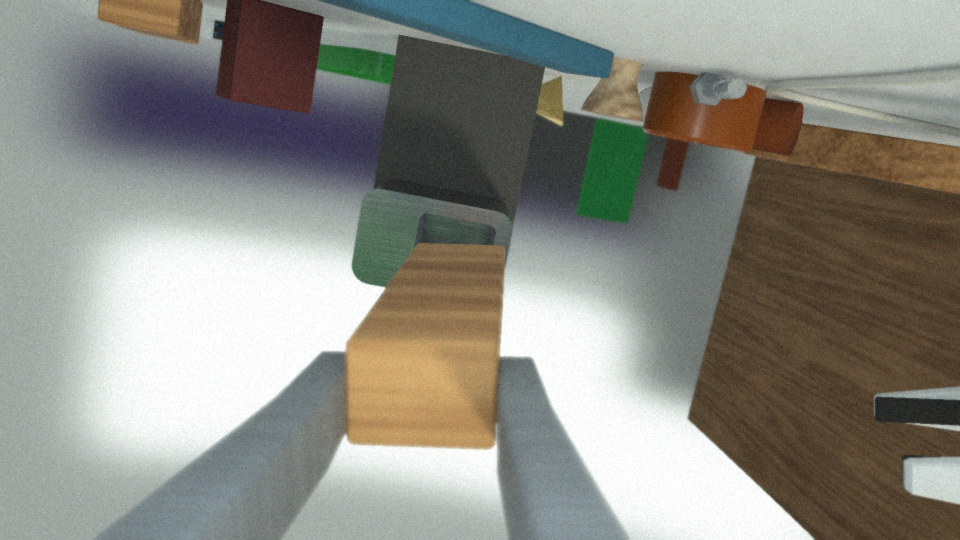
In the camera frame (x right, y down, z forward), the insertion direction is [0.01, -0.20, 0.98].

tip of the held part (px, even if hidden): (459, 276)
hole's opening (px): (453, 248)
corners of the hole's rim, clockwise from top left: (420, 211), (497, 226), (485, 285), (409, 270)
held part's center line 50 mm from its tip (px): (444, 322)
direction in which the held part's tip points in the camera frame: [0.04, -0.20, 0.98]
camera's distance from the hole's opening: 29.3 cm
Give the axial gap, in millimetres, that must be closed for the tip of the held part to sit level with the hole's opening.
Unclear when looking along the axis: roughly 59 to 89 mm. A look from the side would settle it.
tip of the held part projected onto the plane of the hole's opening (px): (466, 240)
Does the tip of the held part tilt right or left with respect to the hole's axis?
right
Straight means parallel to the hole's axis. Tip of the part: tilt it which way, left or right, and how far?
1.9° to the left
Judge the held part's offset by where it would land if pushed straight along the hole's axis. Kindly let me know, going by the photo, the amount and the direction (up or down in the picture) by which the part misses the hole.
Up, 3.4 mm
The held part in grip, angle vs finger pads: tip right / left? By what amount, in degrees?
right, 1.0°
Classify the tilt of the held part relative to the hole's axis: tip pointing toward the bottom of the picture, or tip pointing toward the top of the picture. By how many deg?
up, 0.4°
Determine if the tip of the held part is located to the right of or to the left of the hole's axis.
right
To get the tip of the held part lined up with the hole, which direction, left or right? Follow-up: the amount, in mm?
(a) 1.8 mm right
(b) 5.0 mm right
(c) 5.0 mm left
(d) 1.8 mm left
c
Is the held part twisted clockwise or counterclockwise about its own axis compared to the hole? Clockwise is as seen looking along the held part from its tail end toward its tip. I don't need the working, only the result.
counterclockwise
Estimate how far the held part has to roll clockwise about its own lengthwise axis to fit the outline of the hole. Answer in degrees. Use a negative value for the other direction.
+9.6
